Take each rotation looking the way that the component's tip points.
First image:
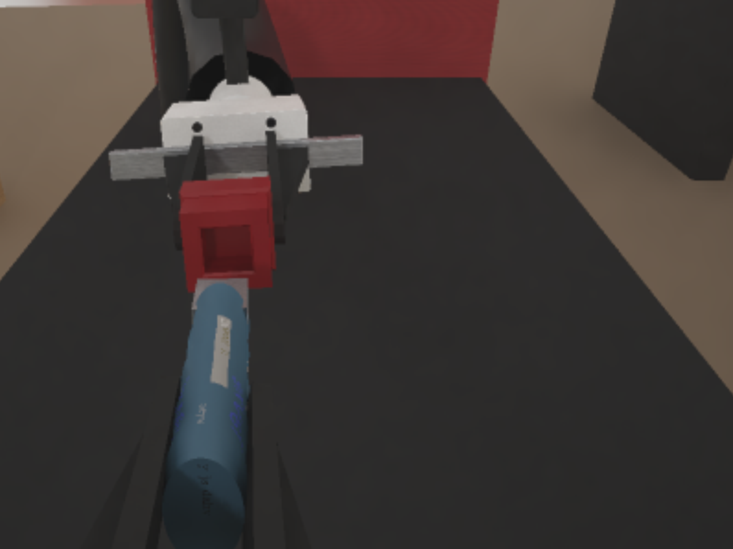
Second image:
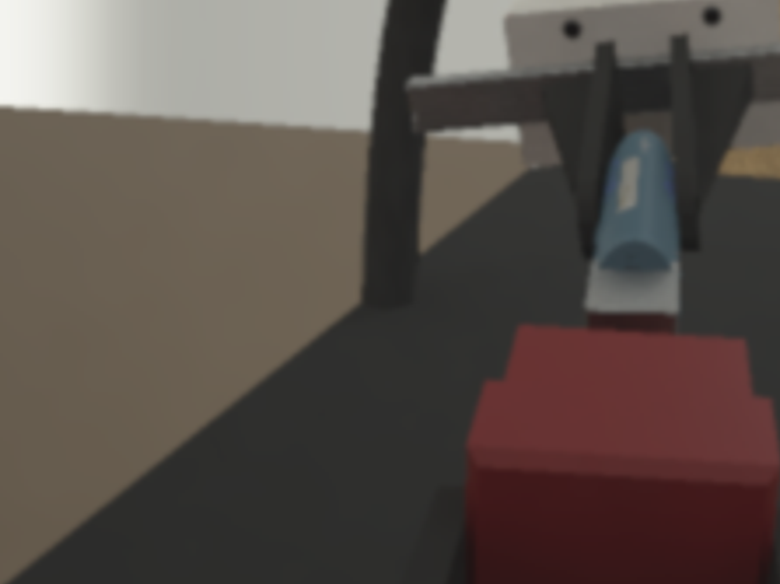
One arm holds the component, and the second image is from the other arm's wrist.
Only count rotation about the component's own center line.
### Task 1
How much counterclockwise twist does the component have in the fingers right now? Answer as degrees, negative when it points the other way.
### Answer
+7
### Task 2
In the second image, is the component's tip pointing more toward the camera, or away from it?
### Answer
toward
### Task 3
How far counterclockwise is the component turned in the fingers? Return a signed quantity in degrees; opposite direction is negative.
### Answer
+7
